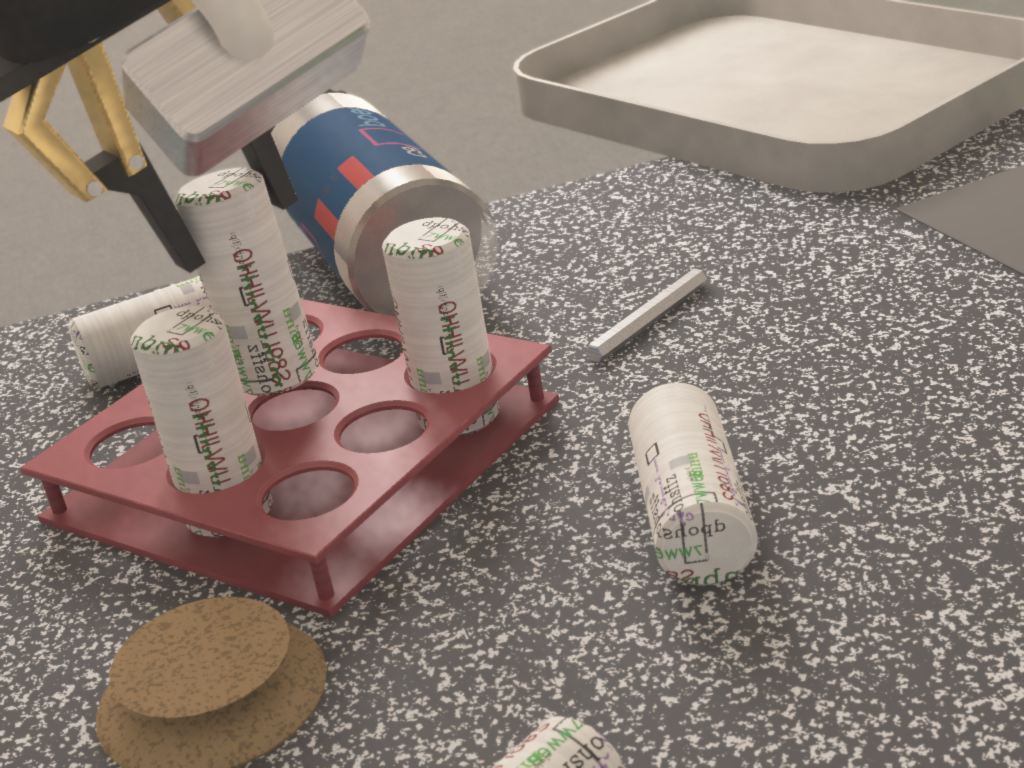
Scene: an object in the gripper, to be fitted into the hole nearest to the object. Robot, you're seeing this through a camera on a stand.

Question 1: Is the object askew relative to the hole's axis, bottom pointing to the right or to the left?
right

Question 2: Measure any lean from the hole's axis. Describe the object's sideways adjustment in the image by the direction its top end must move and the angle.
Right, 3°

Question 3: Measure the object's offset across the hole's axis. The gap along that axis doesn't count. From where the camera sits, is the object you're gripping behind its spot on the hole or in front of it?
Behind

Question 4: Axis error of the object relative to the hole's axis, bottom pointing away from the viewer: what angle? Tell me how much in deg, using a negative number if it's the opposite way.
-4

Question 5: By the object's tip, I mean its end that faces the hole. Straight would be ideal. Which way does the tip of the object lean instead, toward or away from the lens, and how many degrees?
Toward the lens, 4°
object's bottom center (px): (279, 377)
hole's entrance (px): (292, 404)
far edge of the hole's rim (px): (287, 385)
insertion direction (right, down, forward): [0.14, 0.86, 0.49]
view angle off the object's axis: 67°
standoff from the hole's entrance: 9.3 mm
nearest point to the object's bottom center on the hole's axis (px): (287, 381)
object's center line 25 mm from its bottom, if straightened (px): (263, 313)
